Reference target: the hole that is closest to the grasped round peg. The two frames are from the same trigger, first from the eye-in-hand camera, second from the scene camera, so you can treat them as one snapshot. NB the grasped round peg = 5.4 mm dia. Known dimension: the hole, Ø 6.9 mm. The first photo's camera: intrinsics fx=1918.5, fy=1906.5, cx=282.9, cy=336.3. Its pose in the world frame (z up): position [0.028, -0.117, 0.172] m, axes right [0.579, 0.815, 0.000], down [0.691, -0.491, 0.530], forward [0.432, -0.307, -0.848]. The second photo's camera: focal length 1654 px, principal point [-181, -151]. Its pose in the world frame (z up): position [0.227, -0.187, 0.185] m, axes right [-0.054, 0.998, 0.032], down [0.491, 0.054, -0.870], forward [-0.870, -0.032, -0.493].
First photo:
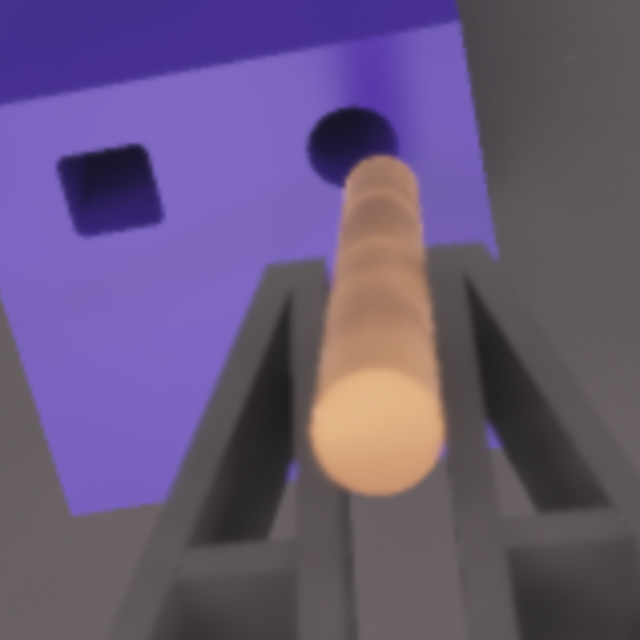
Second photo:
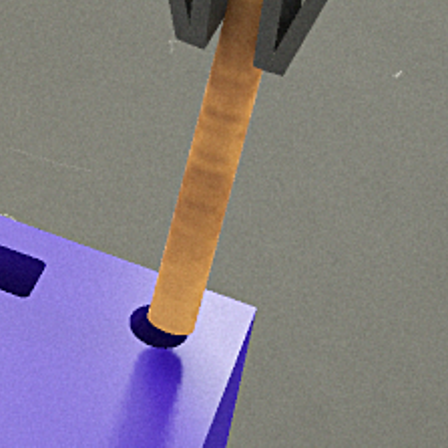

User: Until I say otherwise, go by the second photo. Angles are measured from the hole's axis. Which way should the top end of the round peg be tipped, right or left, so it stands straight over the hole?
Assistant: It should be tipped left.
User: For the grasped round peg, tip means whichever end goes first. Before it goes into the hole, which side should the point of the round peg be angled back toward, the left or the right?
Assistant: It should be angled back toward the right.
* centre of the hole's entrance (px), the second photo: [158, 326]
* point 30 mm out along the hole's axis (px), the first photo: [367, 362]
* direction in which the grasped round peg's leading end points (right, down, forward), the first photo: [0.05, -0.23, 0.97]
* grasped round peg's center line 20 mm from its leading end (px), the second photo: [212, 162]
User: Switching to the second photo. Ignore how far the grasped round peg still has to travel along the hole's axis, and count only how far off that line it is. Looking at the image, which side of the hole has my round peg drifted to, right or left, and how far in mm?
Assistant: Right, 1.3 mm
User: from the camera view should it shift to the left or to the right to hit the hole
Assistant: to the left
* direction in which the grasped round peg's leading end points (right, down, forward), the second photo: [-0.19, 0.96, 0.22]
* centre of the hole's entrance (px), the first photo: [352, 148]
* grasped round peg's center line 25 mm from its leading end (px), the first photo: [380, 254]
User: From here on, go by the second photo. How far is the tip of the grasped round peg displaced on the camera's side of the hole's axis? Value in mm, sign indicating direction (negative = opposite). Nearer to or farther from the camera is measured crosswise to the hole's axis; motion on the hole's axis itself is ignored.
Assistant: 2.6
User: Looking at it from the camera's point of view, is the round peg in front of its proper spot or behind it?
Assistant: front
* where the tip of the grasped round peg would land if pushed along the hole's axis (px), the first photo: [379, 171]
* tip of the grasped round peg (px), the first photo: [381, 192]
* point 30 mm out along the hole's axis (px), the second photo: [195, 124]
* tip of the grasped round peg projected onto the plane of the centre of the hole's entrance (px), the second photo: [166, 344]
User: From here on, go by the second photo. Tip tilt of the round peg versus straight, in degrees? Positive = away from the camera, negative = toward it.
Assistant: -19°
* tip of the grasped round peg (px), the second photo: [170, 322]
